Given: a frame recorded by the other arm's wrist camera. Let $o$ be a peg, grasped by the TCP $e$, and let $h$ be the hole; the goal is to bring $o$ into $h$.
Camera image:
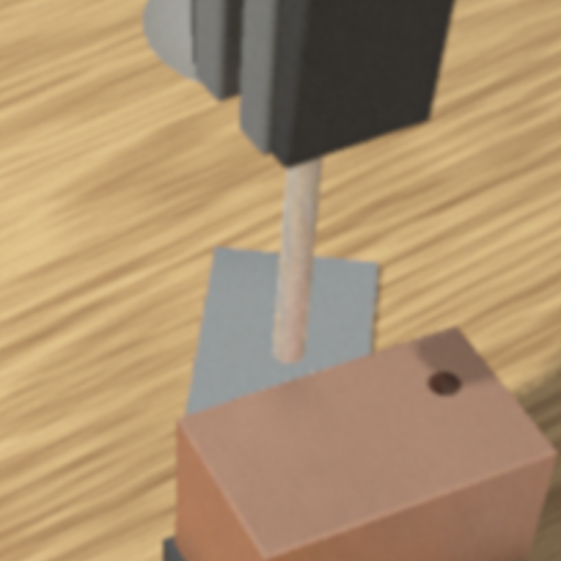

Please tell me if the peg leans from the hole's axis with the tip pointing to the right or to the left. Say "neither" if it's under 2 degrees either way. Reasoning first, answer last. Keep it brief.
Tip at (288, 355)
30 mm back along its center line: (300, 208)
If it were straight, that would be at (300, 208)
The difference has a component of 0.0 px to the left
At about 6.7 px/mm, that's 0.0 / 6.7 = 0.0 mm
Its top leans asin(0.0 / 30) = 0° that way
Answer: neither

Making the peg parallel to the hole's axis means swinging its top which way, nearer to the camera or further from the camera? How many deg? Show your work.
If it were straight, the peg would be seen about 46° from end-on
It's seen about 46° from end-on
Its top leans 46 - 46 = 0°
Answer: 0 degrees

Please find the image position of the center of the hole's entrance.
(444, 383)

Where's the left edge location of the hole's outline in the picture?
(427, 381)

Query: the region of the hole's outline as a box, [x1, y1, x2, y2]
[427, 371, 461, 396]

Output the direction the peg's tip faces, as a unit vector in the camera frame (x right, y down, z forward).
[-0.01, 0.56, 0.83]

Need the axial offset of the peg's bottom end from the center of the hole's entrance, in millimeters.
3.0 mm

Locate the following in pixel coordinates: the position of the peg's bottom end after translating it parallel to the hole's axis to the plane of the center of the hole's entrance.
(287, 368)

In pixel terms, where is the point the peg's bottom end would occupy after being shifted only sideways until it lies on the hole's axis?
(447, 370)

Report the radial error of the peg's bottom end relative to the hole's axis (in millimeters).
25.9 mm
